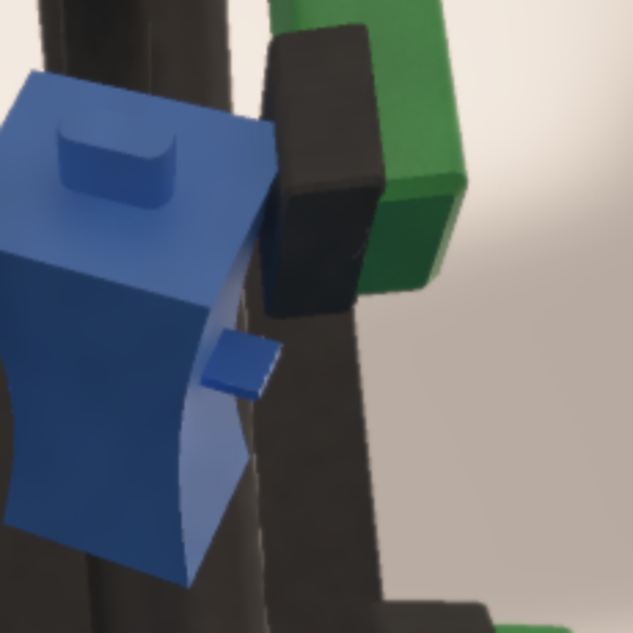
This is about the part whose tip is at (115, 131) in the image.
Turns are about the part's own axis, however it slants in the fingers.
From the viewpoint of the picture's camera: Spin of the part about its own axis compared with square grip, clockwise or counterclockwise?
clockwise

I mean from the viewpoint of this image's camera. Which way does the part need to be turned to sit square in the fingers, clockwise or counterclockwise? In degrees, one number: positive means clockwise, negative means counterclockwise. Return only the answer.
-25.2

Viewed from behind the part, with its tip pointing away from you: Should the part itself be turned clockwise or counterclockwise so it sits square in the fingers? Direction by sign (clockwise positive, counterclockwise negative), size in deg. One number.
25.2

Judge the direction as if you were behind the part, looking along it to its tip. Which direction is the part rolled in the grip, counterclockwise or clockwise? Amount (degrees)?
counterclockwise, 25.2°
